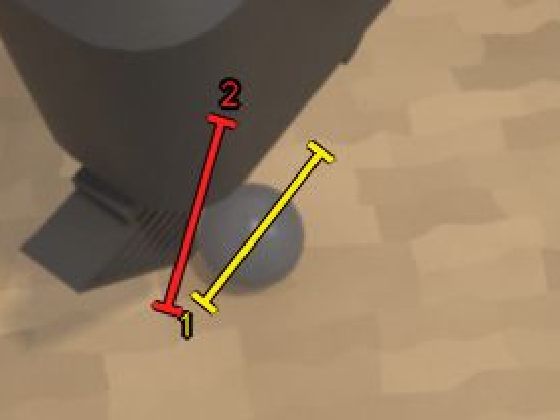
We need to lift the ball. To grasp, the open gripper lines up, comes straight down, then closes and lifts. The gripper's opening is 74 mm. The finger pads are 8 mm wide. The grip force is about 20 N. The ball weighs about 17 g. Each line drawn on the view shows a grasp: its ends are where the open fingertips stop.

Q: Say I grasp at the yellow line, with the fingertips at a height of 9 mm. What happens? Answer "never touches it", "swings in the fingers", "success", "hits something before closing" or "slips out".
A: success
